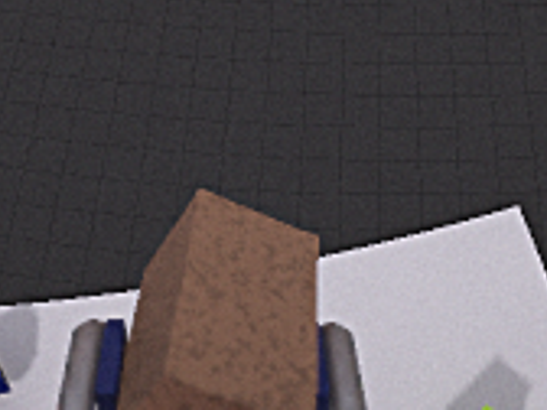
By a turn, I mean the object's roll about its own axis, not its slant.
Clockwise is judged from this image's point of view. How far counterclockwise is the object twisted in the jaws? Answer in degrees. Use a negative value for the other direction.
-26
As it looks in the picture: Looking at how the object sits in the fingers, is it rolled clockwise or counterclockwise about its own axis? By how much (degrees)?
Clockwise, 26 deg
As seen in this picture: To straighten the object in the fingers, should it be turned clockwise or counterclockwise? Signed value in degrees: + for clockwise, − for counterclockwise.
-26
